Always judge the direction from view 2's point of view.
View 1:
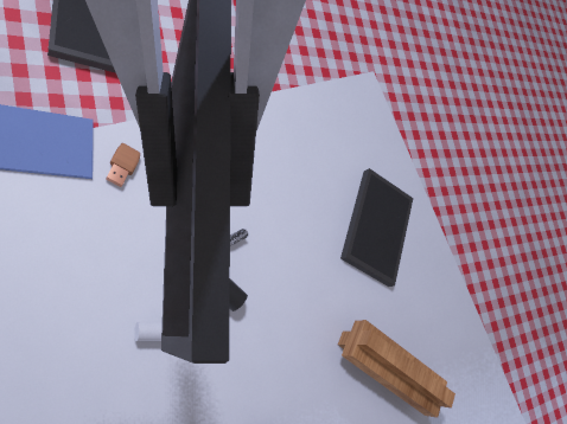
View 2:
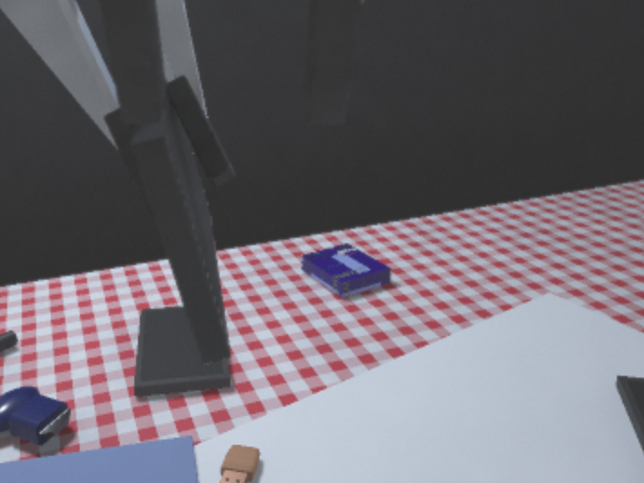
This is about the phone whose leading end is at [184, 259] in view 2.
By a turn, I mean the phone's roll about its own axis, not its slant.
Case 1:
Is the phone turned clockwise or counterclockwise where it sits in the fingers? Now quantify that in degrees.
clockwise, 12°

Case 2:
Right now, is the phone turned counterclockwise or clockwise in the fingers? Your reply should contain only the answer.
clockwise
